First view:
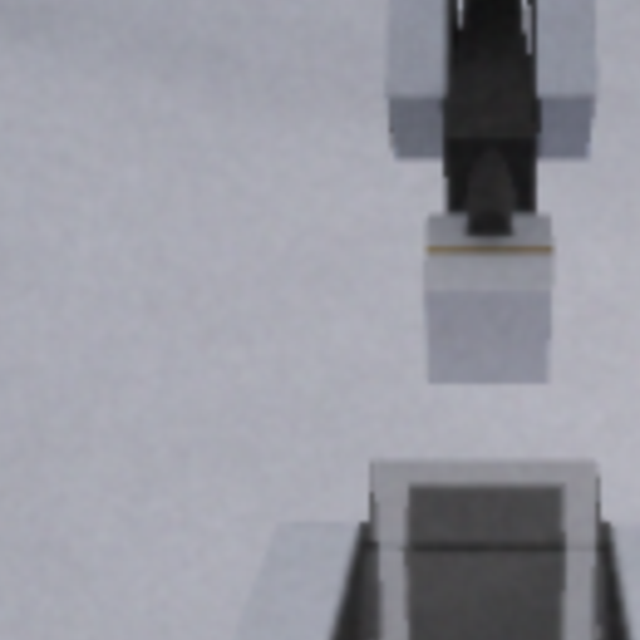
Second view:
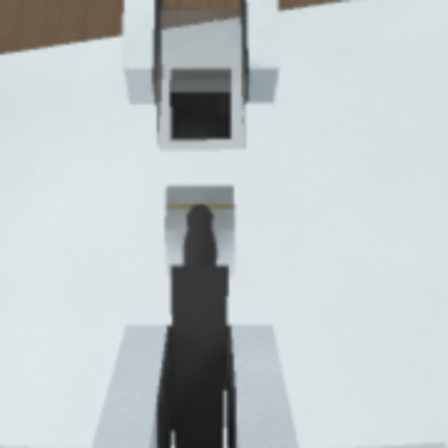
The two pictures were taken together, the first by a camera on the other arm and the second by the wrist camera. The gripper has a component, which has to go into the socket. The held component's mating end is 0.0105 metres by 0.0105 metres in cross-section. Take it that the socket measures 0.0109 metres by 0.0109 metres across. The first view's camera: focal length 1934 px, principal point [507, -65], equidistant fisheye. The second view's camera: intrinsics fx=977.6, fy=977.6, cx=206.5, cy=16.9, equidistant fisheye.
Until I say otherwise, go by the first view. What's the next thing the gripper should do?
It's lined up and straight, so push it straight in.
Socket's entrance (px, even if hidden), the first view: [486, 539]
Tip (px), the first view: [488, 338]
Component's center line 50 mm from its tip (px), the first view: [492, 29]
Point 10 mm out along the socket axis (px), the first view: [487, 447]
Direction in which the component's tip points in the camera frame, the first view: [0.00, 0.46, -0.89]
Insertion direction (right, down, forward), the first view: [0.00, 0.46, -0.89]
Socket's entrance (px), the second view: [200, 116]
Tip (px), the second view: [200, 207]
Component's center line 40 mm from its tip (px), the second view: [199, 418]
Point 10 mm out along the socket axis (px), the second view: [200, 153]
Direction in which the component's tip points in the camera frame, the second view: [0.00, -0.55, 0.84]
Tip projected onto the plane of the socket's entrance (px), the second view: [200, 116]
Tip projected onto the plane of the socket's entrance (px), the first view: [486, 539]
